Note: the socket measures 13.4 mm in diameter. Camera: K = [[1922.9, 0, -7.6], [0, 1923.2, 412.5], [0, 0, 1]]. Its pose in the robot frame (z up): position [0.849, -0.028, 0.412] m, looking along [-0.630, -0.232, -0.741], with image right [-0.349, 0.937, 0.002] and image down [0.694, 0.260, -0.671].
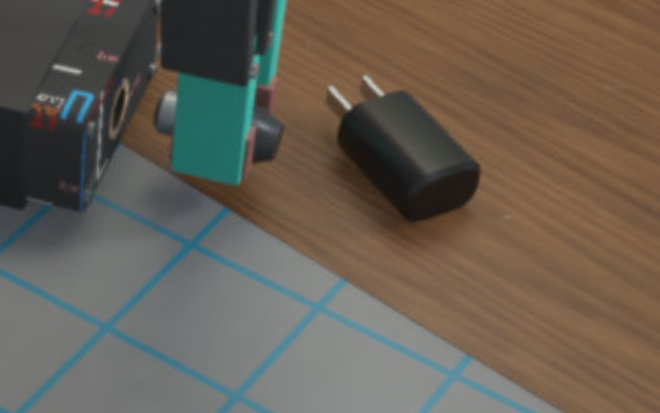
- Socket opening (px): (118, 108)
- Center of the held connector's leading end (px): (158, 110)
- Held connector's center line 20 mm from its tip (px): (221, 127)
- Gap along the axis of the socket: 0.013 m
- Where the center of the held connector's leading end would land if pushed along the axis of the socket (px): (117, 100)
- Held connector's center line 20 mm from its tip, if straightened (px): (221, 125)
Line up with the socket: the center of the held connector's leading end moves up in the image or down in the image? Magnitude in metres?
0.002 m down
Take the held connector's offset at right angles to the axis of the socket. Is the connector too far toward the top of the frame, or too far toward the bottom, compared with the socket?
Too far toward the top
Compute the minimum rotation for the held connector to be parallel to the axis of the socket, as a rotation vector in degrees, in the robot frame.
[1, 0, 1]
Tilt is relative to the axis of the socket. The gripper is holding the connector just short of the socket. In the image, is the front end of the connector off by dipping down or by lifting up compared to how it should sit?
up
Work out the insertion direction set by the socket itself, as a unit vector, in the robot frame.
[0.00, -1.00, 0.00]
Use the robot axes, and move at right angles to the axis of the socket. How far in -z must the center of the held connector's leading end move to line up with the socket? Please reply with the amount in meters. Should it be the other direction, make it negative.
0.004
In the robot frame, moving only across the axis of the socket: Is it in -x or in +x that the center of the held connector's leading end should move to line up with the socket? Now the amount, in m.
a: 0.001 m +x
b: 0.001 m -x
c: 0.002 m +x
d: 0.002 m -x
d
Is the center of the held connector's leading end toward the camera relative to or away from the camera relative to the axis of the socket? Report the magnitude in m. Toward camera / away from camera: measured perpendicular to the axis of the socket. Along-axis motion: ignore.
Unclear from this view: somewhere between 0.013 m toward and 0.002 m toward. A closer look or another angle would help.
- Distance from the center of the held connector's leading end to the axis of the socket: 0.005 m
